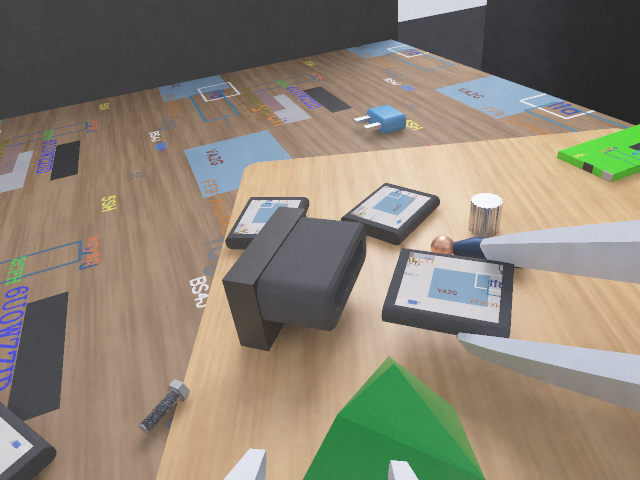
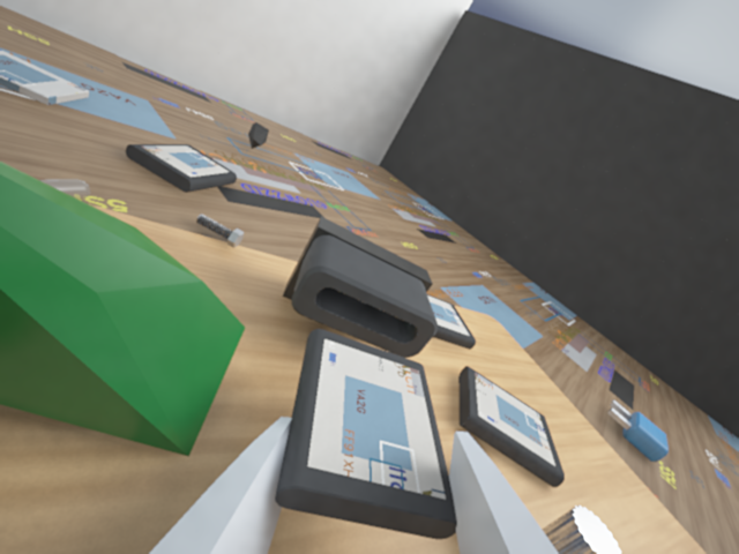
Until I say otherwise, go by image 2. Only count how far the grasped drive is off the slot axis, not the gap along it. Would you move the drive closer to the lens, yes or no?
Yes
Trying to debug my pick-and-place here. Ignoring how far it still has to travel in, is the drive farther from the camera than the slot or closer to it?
Farther
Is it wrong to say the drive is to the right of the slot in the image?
Yes
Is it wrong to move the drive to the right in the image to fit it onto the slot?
No
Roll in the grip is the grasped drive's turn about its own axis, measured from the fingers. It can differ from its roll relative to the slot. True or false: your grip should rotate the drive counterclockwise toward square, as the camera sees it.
True
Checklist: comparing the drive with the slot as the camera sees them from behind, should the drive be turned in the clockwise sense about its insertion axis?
Yes
